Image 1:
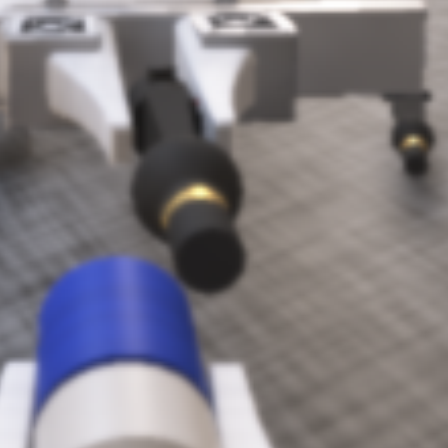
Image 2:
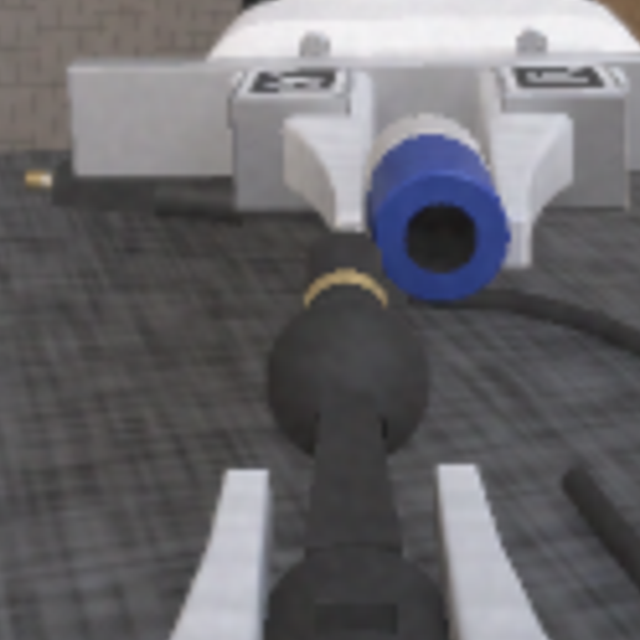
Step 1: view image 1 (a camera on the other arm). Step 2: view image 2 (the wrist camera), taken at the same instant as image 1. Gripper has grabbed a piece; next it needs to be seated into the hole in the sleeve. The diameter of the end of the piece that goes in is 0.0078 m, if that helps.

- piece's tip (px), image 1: (210, 261)
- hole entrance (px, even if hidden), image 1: (115, 320)
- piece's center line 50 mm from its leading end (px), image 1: (162, 117)
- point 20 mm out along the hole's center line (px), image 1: (106, 211)
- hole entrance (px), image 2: (441, 238)
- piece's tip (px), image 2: (344, 261)
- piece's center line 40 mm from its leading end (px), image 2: (353, 563)
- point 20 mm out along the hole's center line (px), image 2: (461, 320)
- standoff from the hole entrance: 7.9 mm
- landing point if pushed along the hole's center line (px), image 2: (343, 232)
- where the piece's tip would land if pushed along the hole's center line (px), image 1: (222, 308)
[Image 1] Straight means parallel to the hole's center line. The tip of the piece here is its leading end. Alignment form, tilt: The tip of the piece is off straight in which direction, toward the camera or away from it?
The tip is off straight by 8° toward the camera.
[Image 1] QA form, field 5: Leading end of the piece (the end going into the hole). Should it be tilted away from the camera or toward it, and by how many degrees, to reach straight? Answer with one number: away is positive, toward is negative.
8°
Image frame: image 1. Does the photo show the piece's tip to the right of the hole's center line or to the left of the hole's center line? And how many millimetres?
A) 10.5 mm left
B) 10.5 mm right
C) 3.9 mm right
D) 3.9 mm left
B
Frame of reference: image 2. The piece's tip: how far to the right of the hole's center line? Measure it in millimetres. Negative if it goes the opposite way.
-10.3
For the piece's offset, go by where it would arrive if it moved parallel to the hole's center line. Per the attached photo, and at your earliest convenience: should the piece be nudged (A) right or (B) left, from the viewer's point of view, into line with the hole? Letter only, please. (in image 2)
A
